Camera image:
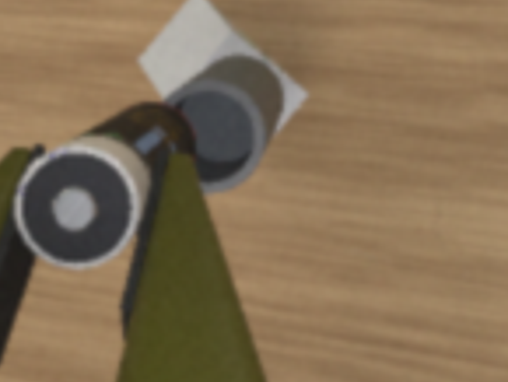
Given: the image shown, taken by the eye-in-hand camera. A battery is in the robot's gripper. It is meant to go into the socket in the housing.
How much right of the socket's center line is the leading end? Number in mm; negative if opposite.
-8
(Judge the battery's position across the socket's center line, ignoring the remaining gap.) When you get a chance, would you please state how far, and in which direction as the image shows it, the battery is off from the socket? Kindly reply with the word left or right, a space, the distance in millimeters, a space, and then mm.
left 8 mm
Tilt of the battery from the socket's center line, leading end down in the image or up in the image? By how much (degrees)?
1° down
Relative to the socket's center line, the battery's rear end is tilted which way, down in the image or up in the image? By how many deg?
1° up
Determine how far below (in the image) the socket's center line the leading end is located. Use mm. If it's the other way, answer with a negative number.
1
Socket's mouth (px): (208, 137)
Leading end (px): (151, 146)
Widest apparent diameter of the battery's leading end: 92 px
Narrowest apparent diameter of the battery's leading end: 91 px
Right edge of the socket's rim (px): (254, 136)
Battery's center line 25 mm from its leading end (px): (119, 172)
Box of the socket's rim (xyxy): [161, 90, 254, 183]
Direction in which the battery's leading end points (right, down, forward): [-0.01, 0.01, 1.00]
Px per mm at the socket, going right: 6.3
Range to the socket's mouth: 20.4 cm
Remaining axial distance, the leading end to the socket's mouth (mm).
Unclear from nearly end-on: roughly 0 to 8 mm. A side view would settle it.
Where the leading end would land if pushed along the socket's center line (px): (156, 142)
